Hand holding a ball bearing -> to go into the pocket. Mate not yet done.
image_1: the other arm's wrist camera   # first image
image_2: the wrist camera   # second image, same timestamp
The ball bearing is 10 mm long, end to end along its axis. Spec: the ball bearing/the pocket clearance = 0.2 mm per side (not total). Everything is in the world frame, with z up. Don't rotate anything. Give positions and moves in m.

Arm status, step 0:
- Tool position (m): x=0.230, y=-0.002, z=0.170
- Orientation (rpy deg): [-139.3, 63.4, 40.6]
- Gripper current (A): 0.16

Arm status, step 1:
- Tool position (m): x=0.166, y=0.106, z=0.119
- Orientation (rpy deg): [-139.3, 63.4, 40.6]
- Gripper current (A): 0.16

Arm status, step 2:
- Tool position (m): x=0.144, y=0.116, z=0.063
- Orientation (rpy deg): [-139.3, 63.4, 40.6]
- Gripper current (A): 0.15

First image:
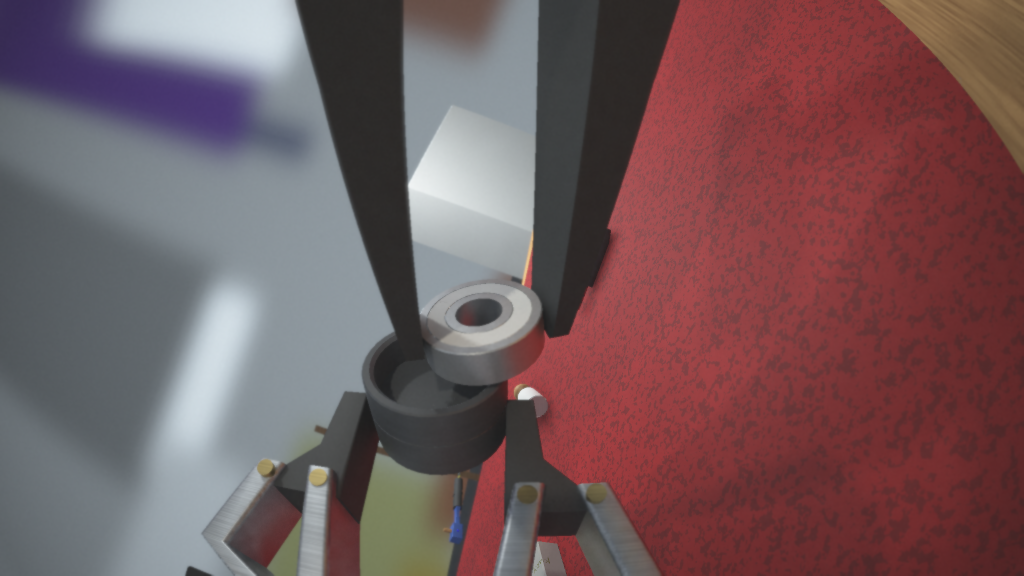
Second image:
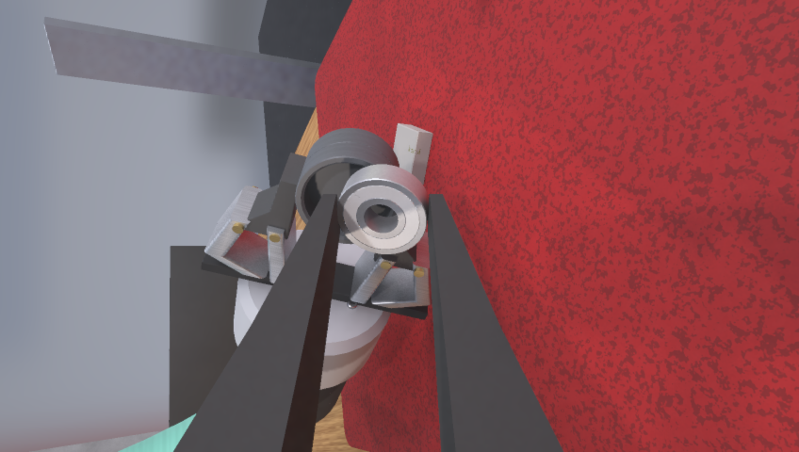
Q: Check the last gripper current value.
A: 0.15 A
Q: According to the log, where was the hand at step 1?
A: x=0.166, y=0.106, z=0.119
